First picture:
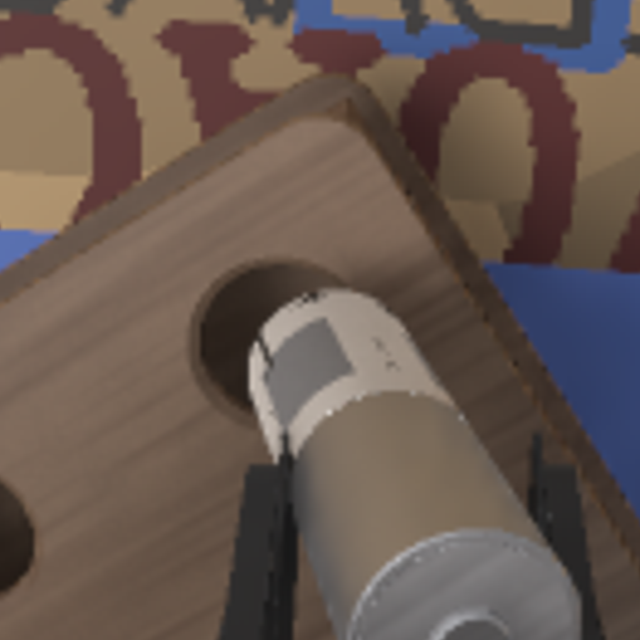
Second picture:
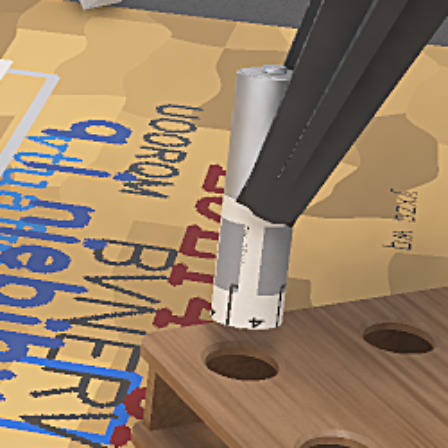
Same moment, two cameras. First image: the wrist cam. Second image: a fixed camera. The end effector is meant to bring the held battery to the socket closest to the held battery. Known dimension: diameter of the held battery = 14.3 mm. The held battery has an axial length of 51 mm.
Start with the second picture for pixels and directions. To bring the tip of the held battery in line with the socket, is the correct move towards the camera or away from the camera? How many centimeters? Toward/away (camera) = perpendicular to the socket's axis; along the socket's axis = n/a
Towards, 0.48 cm
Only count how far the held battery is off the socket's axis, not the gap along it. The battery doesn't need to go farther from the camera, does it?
No, it doesn't.
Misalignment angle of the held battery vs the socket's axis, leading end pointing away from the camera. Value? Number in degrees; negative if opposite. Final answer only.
-11.8
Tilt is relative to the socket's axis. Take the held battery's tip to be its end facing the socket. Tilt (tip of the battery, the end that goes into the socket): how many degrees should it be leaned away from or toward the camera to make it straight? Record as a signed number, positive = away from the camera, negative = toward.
11.8°
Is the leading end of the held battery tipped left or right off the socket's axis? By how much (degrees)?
Right, 0.9°
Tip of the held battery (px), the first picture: (331, 369)
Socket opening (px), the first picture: (280, 347)
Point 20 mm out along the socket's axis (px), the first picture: (261, 431)
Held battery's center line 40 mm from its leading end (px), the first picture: (431, 570)
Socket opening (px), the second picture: (242, 360)
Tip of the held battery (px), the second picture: (245, 320)
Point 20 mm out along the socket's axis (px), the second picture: (254, 270)
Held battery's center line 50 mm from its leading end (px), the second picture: (274, 72)
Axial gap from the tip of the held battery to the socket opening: 0.65 cm
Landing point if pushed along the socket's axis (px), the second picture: (242, 349)
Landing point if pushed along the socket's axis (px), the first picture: (334, 344)
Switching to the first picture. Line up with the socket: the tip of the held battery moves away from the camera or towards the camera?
Away
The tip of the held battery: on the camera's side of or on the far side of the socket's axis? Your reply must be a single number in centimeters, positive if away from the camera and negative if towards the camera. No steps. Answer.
-0.11
